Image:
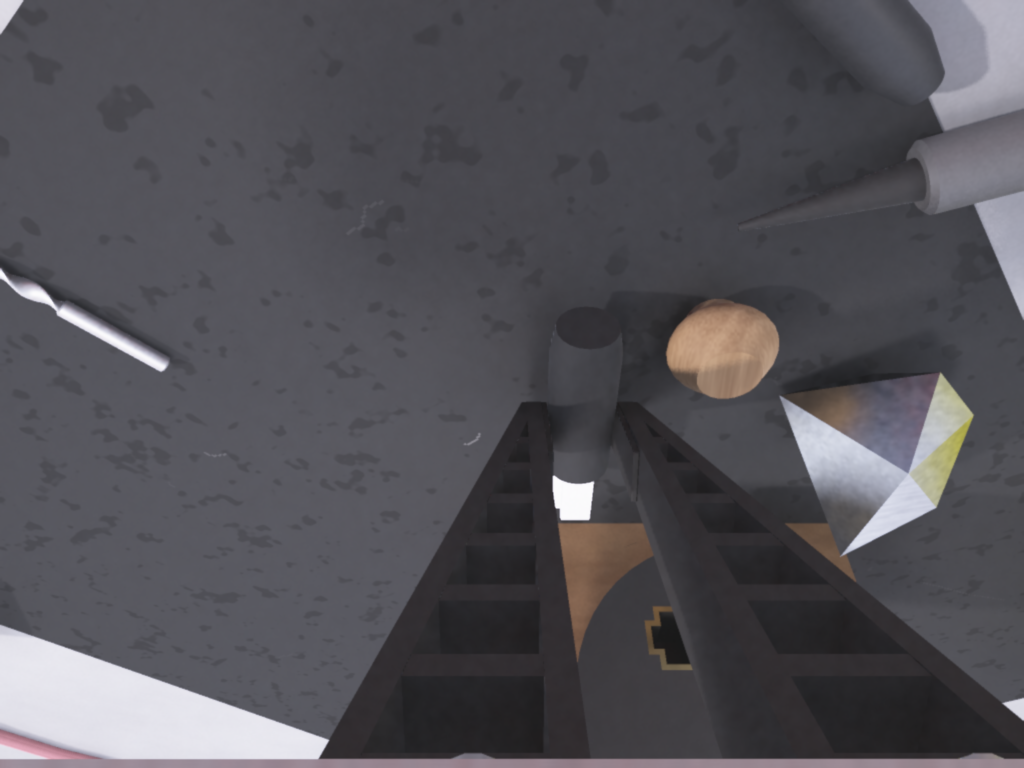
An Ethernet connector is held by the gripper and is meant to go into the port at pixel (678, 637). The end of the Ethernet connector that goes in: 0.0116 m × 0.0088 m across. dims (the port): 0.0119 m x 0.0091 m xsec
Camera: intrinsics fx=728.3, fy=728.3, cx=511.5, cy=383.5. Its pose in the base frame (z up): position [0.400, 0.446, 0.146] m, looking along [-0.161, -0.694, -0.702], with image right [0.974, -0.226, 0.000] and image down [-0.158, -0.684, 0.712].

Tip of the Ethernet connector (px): [573, 499]
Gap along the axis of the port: 6 mm
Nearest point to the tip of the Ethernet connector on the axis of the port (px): [682, 625]
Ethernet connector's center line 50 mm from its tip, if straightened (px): [589, 345]
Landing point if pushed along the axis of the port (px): [572, 513]

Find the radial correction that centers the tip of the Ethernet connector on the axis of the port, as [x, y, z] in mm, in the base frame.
[20.4, -4.7, 31.8]

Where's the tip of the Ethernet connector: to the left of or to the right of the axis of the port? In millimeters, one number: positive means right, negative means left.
-29

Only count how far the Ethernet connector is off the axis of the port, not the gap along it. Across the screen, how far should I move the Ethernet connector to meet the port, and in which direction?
29 mm to the right

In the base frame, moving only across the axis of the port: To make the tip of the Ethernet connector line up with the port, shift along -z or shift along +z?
+z

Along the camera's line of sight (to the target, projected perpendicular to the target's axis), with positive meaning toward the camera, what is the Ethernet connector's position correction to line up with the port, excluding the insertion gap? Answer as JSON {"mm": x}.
{"mm": 25}

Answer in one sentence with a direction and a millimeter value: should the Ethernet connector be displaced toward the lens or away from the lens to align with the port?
It should be displaced 25 mm toward the lens.

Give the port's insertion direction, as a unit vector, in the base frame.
[-0.23, -0.97, 0.00]

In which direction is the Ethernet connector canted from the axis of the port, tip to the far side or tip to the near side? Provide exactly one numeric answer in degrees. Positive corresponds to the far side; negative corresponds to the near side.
+1

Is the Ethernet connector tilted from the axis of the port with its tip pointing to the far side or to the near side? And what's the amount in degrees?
Far side, 1 deg
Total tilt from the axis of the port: 1 deg
